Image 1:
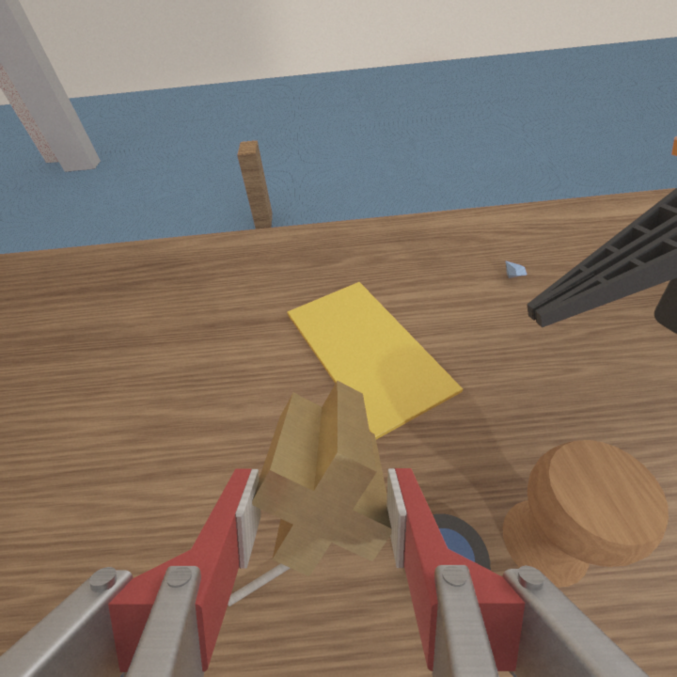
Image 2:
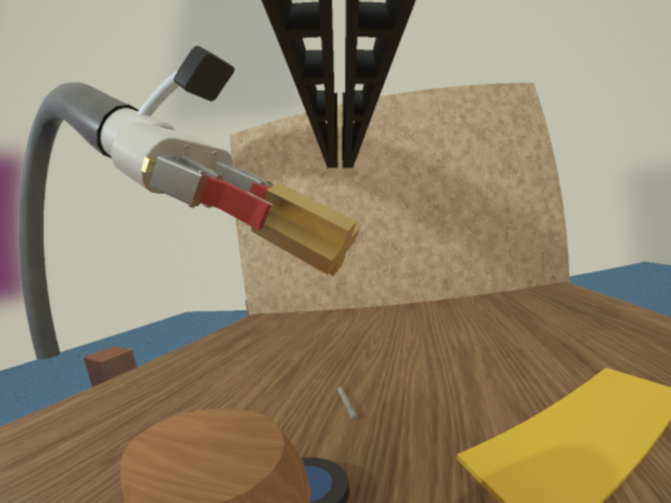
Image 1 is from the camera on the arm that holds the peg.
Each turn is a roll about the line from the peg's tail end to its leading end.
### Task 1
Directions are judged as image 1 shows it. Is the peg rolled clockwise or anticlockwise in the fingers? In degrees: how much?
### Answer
Clockwise, 29°
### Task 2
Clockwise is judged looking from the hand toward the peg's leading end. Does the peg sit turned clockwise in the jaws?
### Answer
Yes
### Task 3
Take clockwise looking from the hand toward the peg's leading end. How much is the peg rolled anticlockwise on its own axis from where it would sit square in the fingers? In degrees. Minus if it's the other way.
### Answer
-29
